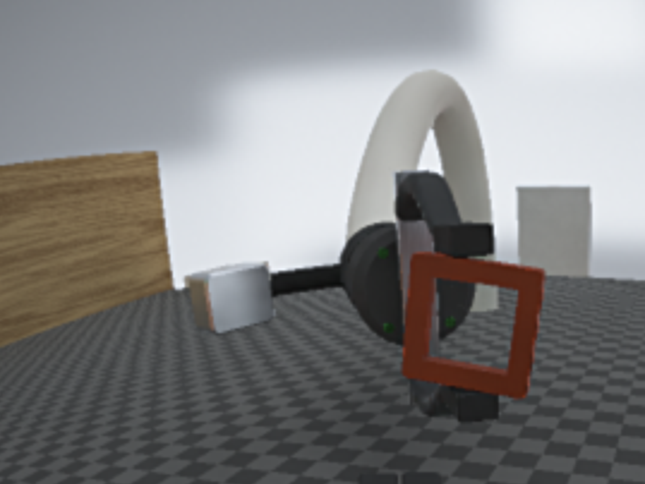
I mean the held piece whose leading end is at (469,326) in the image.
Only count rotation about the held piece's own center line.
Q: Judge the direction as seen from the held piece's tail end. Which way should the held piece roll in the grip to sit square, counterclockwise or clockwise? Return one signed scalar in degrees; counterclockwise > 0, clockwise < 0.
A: -9
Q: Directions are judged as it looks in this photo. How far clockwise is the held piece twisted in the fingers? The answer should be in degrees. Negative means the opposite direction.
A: 9
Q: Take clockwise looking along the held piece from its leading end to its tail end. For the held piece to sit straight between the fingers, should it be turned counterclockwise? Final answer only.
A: yes
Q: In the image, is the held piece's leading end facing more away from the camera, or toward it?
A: toward
